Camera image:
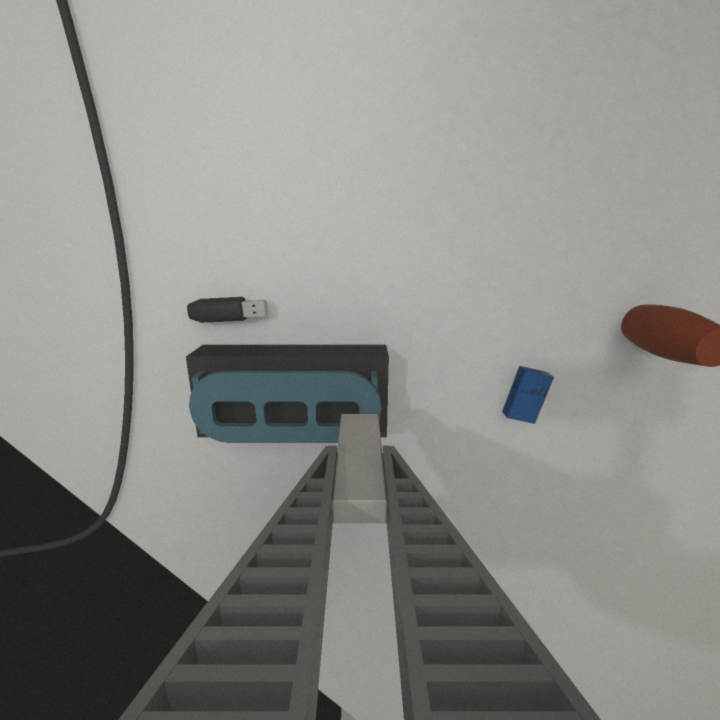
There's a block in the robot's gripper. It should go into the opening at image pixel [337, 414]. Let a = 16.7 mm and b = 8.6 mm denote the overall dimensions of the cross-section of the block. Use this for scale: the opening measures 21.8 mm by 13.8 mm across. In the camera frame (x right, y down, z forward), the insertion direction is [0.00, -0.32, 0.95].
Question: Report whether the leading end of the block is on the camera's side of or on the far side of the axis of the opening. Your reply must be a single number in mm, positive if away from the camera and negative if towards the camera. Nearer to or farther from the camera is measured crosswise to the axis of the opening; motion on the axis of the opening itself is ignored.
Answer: -6

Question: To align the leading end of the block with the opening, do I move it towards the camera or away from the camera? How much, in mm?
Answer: 6 mm away

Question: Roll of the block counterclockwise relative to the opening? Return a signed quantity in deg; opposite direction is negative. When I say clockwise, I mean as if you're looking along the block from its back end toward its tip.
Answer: 0
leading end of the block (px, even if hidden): (359, 422)
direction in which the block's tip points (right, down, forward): [0.00, -0.31, 0.95]
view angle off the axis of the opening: 26°
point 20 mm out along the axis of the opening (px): (335, 433)
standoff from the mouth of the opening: 20 mm
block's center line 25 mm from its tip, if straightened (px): (359, 451)
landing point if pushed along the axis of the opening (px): (359, 404)
